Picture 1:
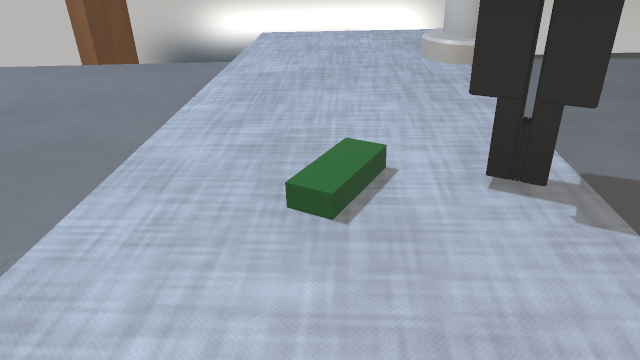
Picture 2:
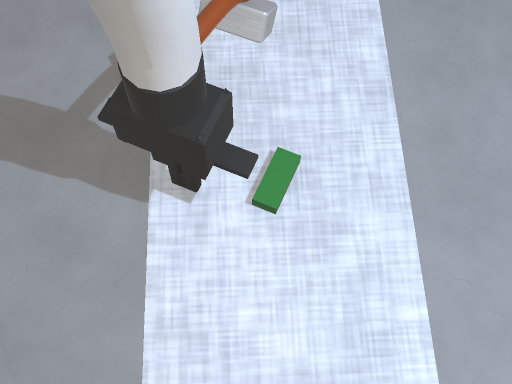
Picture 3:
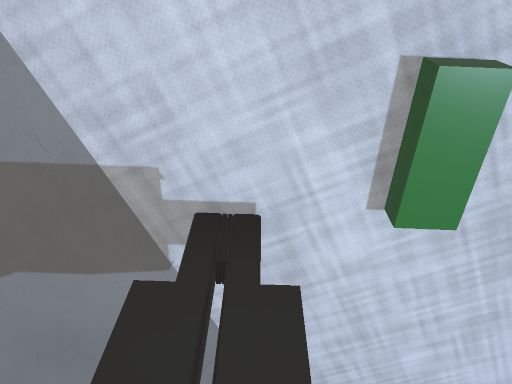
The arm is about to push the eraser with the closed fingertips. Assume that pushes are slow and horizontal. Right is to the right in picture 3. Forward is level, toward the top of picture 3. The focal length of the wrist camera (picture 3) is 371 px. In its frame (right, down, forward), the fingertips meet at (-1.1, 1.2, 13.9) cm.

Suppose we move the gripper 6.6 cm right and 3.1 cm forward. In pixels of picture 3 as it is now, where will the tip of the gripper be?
(425, 148)

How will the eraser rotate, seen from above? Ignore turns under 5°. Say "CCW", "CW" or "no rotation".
no rotation
